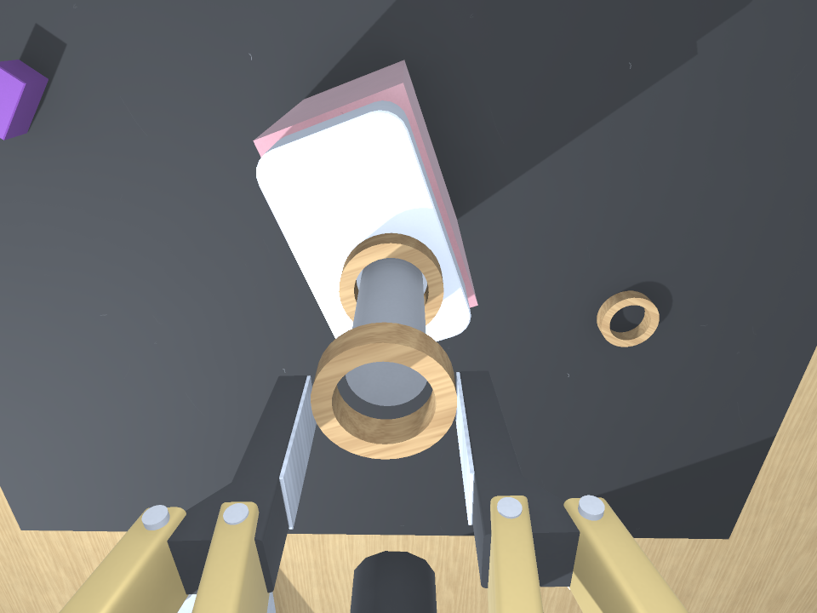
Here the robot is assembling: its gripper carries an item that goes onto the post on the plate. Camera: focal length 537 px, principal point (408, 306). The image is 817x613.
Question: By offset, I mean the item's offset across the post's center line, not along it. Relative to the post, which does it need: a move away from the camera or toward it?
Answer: toward
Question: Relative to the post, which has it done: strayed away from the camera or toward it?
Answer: away
